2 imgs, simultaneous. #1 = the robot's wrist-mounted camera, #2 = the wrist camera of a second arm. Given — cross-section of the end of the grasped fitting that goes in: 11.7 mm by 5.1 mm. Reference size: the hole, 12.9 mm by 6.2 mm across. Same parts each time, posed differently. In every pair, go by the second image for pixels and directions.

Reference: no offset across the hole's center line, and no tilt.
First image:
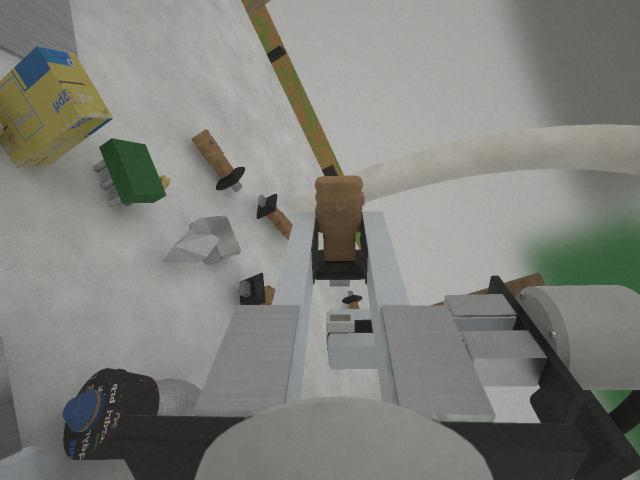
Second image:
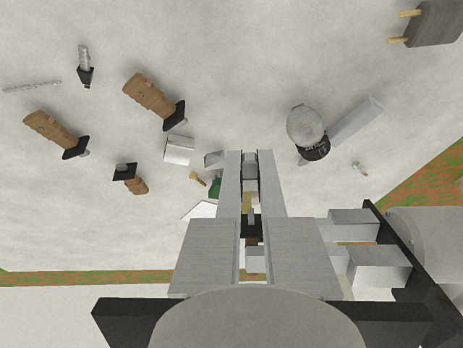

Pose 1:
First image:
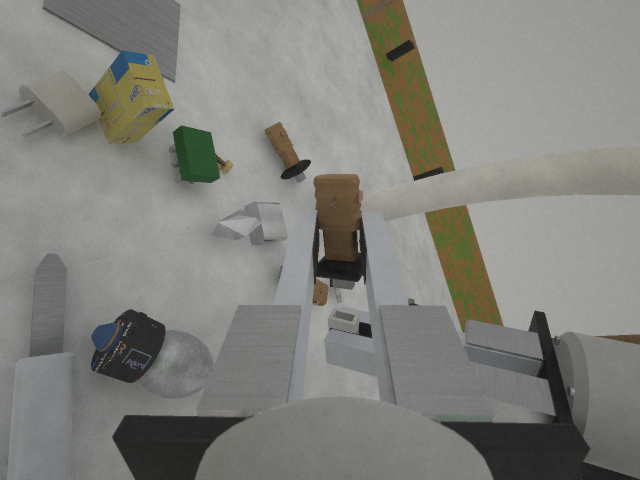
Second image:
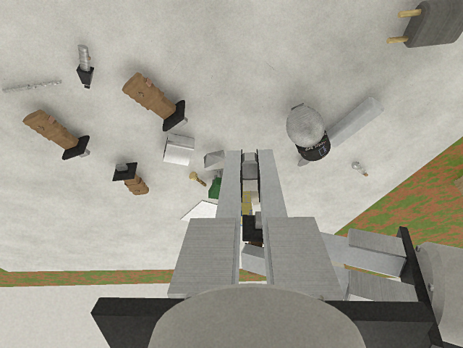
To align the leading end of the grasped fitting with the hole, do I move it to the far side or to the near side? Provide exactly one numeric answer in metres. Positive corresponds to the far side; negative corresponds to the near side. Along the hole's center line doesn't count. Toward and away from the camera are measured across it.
0.0022

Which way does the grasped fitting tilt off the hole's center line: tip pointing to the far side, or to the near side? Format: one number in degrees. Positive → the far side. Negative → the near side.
-5.5
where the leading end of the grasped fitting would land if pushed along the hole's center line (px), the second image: (258, 186)
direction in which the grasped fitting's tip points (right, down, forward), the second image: [0.03, -0.83, -0.56]
